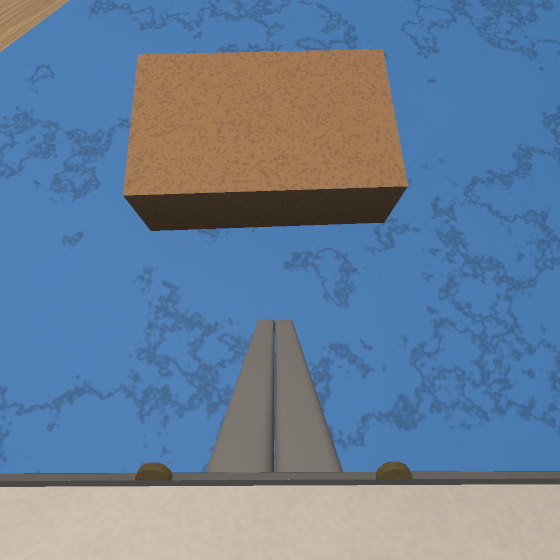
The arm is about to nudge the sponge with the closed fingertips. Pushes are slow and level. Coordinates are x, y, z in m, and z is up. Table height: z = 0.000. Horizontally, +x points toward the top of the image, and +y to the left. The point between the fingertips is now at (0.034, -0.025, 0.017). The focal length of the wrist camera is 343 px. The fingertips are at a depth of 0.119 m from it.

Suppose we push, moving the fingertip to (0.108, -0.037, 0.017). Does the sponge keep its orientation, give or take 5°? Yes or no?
No

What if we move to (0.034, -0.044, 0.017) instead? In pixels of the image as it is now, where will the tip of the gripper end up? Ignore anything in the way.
(329, 337)

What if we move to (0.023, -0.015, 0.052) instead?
(235, 365)
